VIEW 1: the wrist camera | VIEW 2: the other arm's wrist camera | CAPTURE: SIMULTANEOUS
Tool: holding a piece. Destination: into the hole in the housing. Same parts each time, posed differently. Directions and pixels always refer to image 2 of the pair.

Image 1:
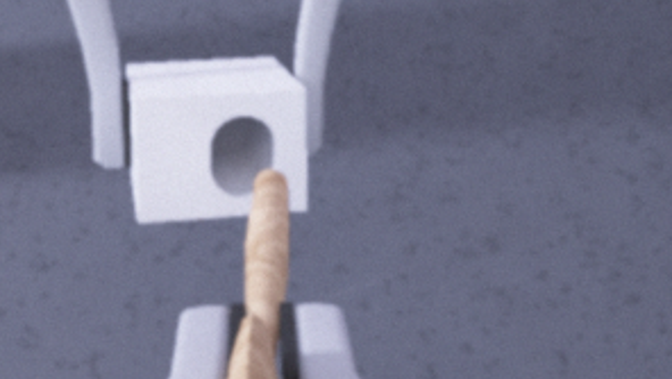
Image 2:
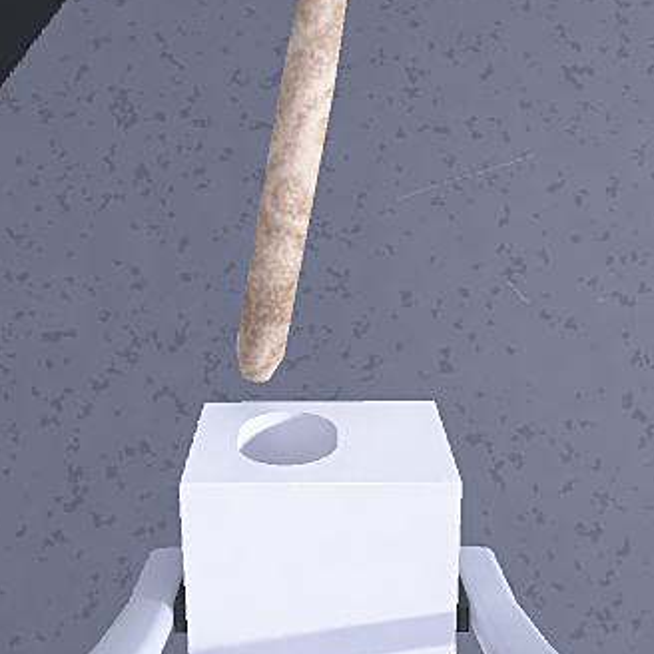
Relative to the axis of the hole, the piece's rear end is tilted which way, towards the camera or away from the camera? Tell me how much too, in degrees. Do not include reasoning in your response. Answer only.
towards, 2.7°

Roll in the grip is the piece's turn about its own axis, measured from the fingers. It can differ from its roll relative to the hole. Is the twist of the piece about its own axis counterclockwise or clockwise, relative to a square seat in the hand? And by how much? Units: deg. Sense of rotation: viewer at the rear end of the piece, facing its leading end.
counterclockwise, 0.1°

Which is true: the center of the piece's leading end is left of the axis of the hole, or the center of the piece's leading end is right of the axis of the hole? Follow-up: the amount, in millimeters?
left, 4.3 mm

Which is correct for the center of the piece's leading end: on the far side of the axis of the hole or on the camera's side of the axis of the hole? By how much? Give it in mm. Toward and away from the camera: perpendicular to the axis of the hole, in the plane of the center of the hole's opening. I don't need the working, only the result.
far side, 5.2 mm

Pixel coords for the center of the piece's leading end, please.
x=256, y=372

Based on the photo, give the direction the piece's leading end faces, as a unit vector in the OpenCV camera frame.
[-0.18, 0.94, 0.30]

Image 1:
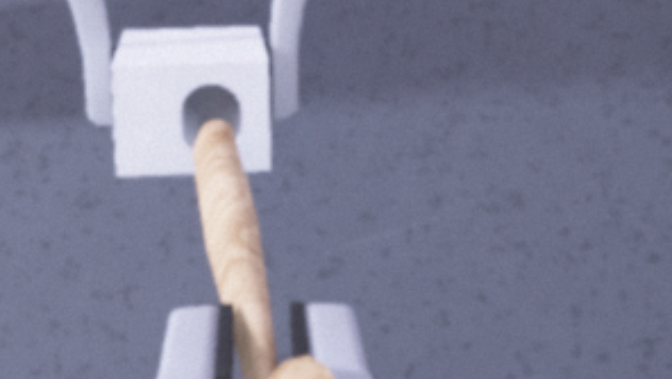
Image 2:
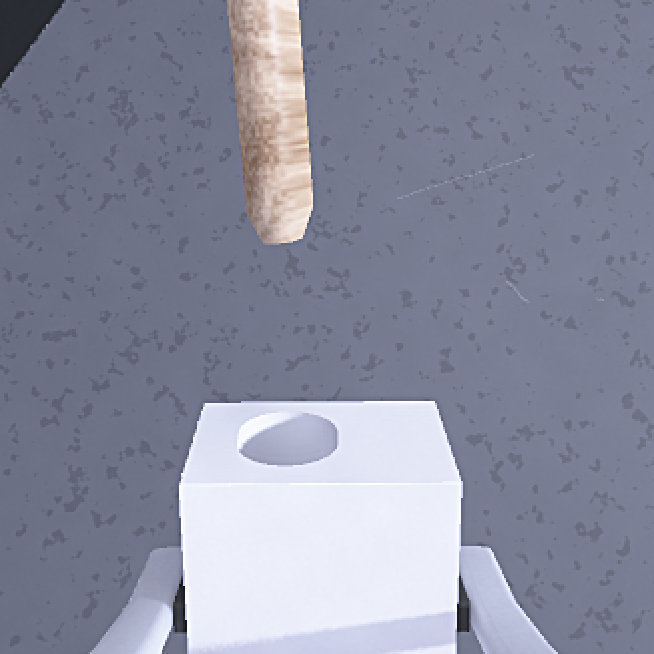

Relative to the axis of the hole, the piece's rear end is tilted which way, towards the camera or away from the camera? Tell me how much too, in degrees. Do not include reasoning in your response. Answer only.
away, 4.6°

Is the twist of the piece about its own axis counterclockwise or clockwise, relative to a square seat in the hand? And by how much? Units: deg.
clockwise, 24.3°

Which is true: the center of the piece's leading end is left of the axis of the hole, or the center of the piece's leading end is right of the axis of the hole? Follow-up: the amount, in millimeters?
left, 0.1 mm

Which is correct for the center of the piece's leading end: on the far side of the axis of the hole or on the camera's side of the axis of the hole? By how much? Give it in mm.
camera's side, 5.6 mm

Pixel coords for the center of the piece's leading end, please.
x=283, y=240

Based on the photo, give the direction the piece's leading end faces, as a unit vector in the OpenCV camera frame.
[0.08, 0.98, 0.19]

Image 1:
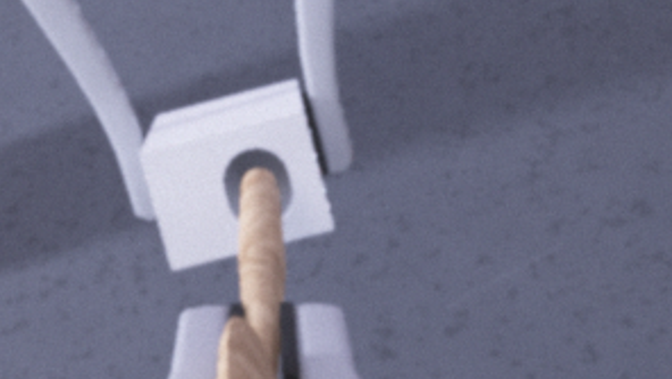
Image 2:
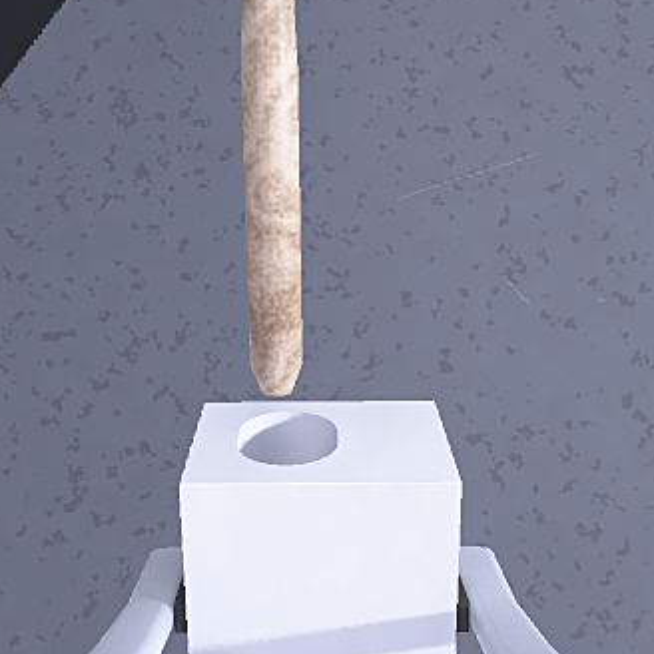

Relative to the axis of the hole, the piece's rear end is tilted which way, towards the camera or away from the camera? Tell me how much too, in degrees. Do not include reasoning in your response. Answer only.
towards, 0.2°

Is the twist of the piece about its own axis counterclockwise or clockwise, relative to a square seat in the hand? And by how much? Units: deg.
counterclockwise, 13.5°

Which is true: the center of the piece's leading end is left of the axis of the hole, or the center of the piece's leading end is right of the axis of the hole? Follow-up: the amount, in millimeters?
left, 1.3 mm

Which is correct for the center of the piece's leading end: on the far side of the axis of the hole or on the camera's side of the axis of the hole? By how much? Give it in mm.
camera's side, 2.0 mm

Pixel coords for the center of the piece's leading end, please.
x=277, y=387

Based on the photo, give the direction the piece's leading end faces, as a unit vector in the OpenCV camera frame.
[0.01, 0.96, 0.28]

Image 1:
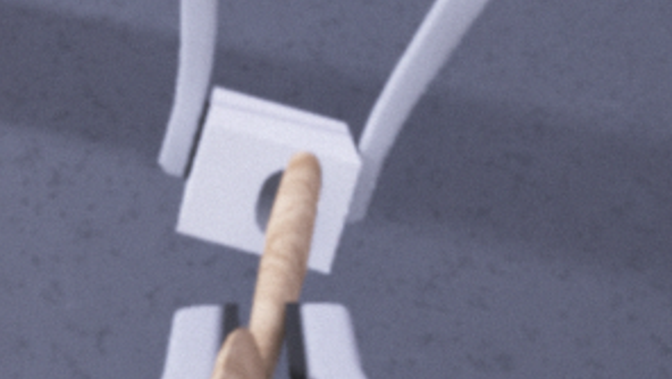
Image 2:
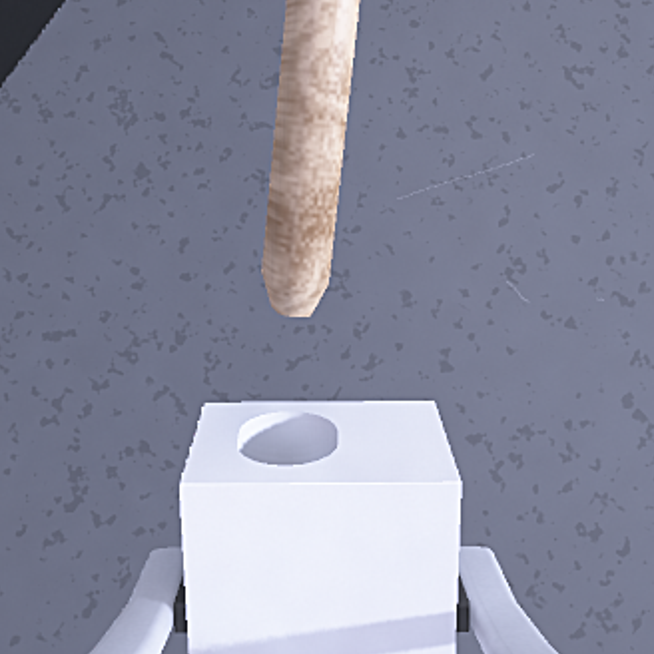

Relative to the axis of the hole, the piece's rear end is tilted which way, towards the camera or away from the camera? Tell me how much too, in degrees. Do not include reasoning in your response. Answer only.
away, 3.5°

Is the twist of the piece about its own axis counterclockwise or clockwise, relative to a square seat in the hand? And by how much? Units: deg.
counterclockwise, 0.3°

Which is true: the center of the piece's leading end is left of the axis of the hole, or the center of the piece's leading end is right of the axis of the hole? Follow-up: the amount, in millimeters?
right, 0.8 mm

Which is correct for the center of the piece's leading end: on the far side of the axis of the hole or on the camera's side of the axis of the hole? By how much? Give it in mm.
camera's side, 15.3 mm

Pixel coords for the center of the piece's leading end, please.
x=291, y=310

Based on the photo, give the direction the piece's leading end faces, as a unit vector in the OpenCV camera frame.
[-0.10, 0.97, 0.21]
